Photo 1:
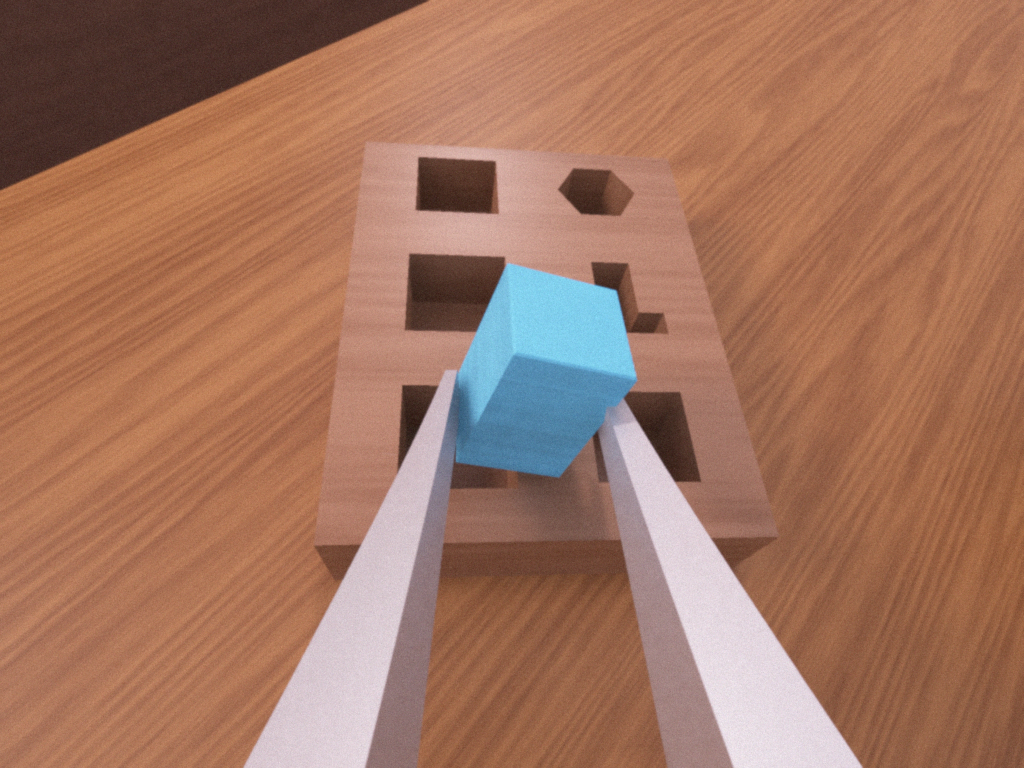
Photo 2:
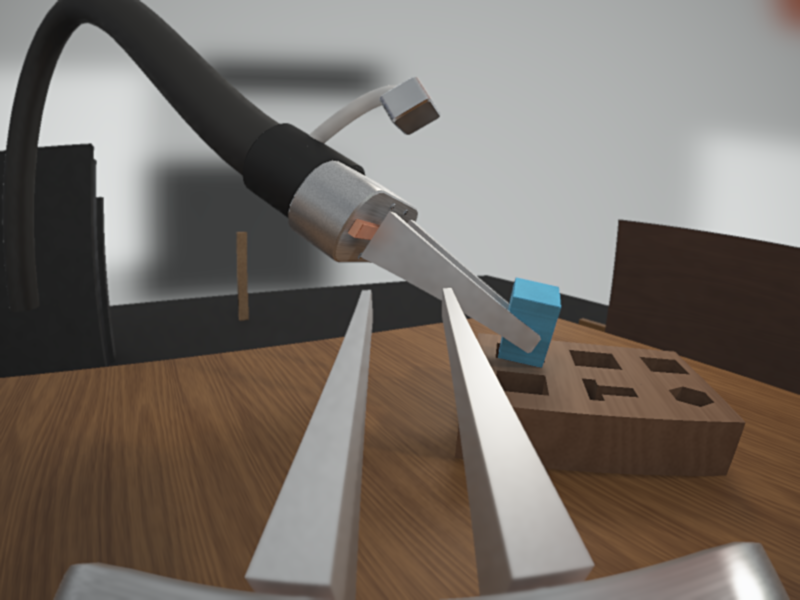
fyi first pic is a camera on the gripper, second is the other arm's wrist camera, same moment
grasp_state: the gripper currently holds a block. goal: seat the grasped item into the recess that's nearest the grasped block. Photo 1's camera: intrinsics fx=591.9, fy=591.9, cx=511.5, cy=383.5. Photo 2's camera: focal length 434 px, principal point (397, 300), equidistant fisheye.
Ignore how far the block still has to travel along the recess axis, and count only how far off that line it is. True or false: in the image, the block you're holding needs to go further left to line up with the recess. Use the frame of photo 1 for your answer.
True
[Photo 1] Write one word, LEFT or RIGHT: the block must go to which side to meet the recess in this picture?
LEFT
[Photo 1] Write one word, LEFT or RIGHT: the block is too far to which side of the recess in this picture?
RIGHT
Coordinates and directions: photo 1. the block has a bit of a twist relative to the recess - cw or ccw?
cw
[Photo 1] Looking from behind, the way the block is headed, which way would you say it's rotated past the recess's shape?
Clockwise.
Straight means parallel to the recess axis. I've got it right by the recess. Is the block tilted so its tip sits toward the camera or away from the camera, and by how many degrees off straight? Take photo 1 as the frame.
Tip toward the camera, 8.6°
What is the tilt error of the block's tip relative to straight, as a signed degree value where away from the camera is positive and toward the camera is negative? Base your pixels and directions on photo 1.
-8.6°
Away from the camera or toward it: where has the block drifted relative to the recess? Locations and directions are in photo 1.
Away from it
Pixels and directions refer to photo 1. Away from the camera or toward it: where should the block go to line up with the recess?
Toward it
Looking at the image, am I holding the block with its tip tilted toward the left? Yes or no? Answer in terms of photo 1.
Yes
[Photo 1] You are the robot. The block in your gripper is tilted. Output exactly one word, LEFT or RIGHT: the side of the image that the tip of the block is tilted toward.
LEFT
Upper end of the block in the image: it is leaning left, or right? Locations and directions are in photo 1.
right
